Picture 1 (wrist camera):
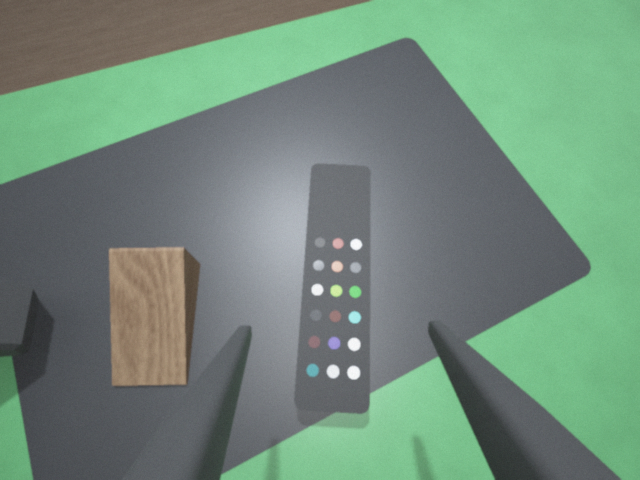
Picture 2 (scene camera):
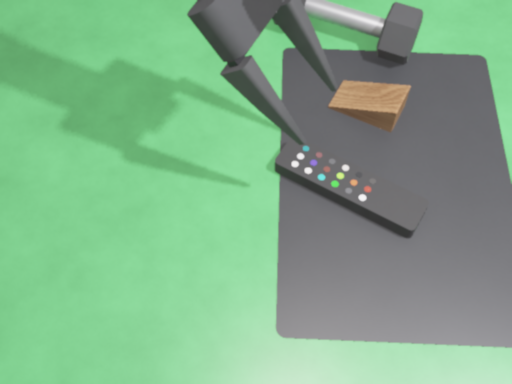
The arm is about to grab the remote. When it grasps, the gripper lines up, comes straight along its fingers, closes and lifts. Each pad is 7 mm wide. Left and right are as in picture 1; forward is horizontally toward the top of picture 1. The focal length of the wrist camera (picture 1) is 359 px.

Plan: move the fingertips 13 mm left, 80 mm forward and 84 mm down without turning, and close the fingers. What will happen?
A finger hits the remote on the way in.
